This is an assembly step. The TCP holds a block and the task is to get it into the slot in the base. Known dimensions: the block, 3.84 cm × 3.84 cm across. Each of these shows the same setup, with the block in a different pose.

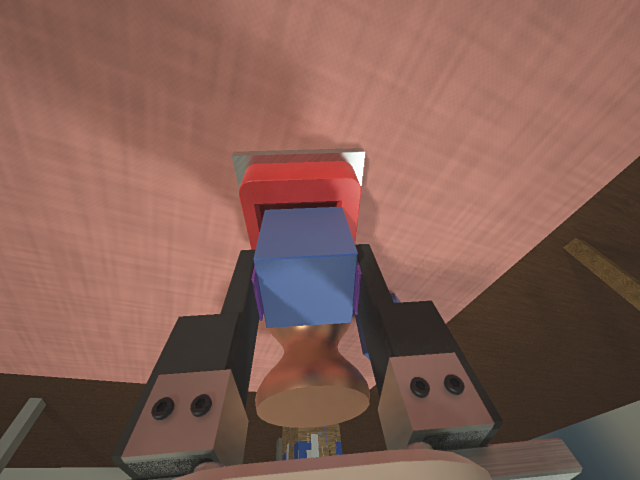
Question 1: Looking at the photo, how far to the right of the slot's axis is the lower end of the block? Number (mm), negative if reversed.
+3
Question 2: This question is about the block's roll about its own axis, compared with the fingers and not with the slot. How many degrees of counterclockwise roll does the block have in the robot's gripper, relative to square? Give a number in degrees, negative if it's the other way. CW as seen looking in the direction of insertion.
0
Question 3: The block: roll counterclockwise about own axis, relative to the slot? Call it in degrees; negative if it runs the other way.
0
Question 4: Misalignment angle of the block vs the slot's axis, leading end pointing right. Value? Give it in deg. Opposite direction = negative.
0
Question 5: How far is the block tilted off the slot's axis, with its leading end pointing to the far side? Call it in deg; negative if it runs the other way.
+7
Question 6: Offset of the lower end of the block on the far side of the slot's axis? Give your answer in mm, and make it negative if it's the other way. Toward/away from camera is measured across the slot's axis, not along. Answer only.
+1
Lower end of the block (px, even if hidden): (305, 240)

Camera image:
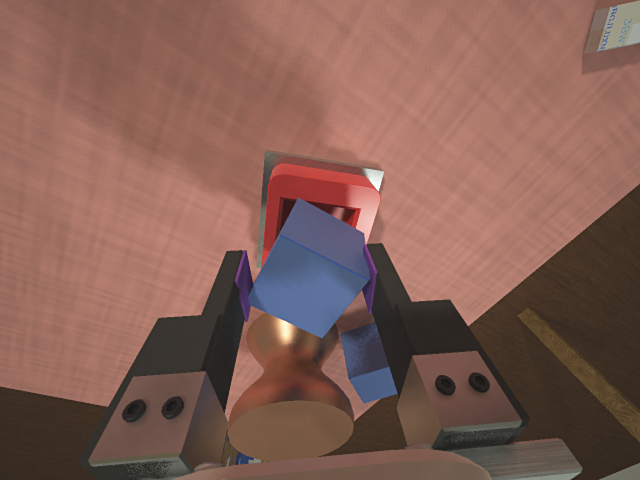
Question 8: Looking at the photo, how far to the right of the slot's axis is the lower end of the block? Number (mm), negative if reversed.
0
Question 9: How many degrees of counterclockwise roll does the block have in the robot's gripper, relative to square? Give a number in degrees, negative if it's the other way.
-29
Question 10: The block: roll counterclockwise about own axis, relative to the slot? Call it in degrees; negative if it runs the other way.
-18
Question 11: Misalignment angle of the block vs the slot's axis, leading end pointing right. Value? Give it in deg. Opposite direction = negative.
+10
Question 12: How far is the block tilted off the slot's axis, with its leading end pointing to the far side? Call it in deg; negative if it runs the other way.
+3
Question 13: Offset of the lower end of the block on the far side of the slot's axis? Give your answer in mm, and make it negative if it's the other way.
0
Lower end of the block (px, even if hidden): (314, 243)

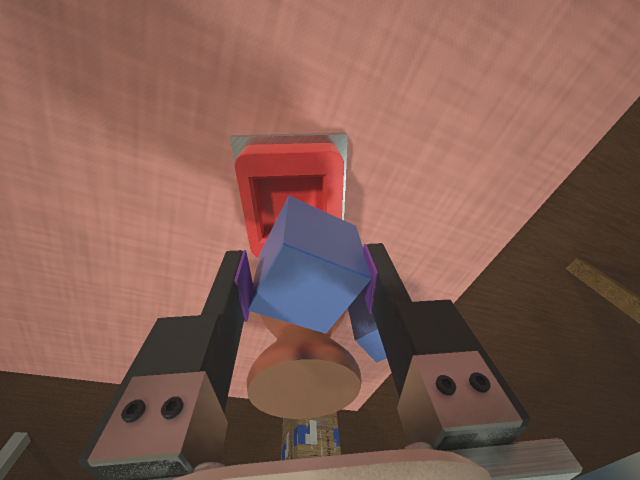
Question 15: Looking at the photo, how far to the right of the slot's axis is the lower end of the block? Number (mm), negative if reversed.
+9
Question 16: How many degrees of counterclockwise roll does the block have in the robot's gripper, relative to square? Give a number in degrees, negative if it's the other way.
-29
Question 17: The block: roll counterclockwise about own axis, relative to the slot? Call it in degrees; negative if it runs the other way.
-29
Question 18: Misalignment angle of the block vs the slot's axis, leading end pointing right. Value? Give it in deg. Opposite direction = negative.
+1
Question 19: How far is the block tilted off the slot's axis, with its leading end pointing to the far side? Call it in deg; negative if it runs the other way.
-1
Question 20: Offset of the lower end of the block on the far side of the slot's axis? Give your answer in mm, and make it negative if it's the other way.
+6
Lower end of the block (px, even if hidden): (306, 239)

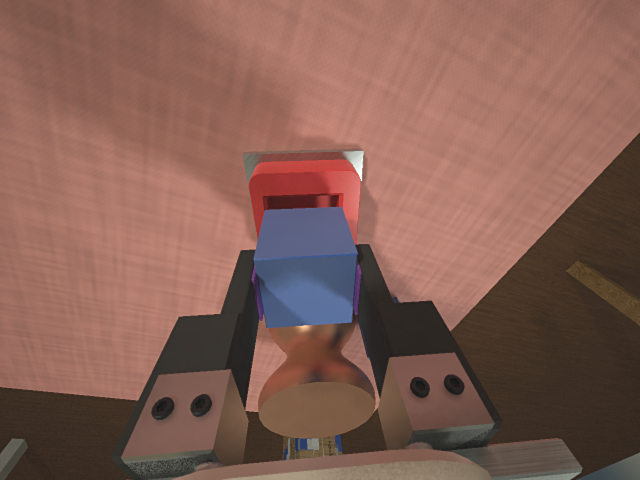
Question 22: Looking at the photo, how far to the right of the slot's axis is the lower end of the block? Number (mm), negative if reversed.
0
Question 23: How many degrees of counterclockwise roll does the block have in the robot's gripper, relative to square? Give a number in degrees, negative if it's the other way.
0
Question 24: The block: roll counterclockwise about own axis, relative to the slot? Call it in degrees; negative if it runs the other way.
0
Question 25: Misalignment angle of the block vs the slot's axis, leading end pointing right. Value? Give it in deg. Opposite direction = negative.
0
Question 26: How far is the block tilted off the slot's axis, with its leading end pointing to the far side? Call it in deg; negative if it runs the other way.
0
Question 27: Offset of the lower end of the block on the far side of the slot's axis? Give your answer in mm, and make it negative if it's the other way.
0
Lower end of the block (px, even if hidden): (305, 240)

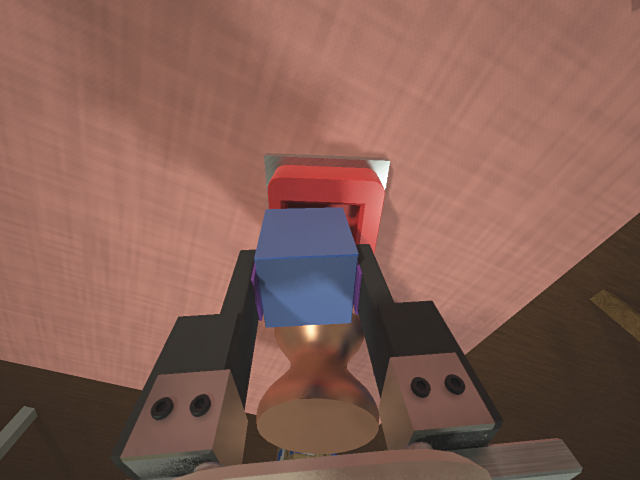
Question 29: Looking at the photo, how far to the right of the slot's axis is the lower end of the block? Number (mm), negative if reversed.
-9
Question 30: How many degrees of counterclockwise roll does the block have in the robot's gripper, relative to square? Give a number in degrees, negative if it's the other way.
-1
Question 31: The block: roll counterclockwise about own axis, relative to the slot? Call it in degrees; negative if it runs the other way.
+2
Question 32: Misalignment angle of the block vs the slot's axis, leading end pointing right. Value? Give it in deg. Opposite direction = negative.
-5
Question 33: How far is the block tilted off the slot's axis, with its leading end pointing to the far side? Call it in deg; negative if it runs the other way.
0
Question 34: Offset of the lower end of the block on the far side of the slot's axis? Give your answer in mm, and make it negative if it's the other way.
0
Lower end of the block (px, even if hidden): (305, 240)

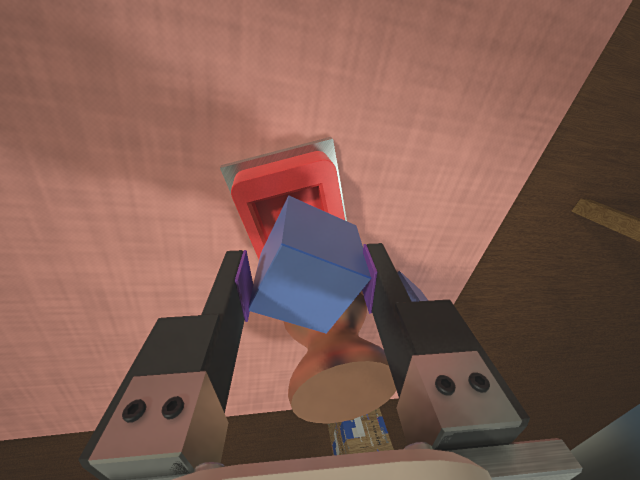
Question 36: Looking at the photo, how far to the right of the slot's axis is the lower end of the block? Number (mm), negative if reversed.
+5
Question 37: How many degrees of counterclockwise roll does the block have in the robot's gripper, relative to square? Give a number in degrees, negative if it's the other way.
-28
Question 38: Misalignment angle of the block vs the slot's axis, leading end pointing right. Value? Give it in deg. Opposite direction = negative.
+8
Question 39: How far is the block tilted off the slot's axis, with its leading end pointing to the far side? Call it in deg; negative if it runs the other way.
0
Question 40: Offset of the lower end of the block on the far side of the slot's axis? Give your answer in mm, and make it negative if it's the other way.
-1
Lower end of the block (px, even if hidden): (307, 239)

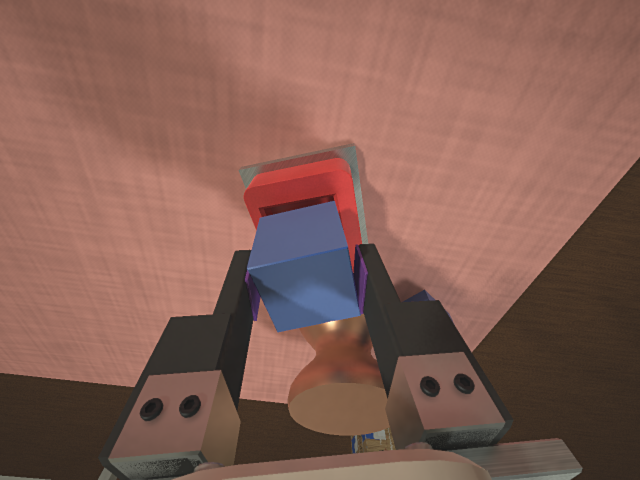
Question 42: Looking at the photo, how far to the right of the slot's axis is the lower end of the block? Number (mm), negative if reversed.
0
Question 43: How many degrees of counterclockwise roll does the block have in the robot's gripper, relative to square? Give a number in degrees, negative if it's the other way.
+11
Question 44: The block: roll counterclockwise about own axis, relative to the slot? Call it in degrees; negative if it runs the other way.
0
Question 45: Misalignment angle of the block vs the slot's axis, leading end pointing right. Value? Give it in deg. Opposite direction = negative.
-6
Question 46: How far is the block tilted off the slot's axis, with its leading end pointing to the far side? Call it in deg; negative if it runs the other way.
+2
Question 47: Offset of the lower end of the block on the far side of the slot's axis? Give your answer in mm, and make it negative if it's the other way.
-3
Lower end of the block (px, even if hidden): (306, 240)

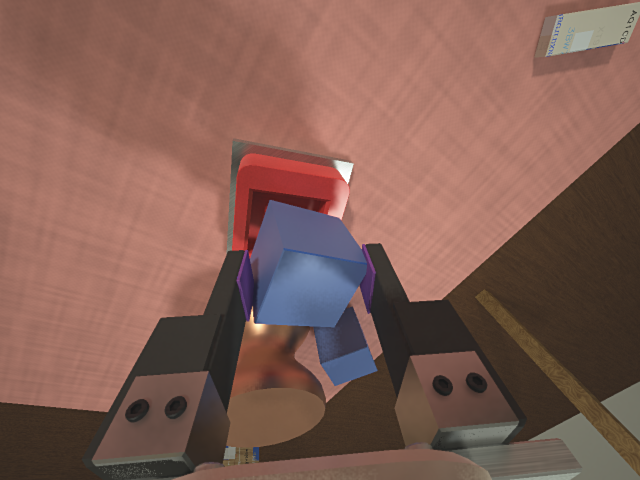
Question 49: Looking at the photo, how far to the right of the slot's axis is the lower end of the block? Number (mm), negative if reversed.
+4
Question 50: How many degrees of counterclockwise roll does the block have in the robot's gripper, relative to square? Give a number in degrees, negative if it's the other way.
-24
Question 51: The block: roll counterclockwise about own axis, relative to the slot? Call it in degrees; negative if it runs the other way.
-10
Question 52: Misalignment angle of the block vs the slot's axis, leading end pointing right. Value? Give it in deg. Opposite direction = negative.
-6
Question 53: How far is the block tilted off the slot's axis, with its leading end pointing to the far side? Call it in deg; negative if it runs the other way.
-1
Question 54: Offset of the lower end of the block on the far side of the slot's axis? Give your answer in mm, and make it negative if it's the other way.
+1
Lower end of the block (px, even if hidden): (293, 240)
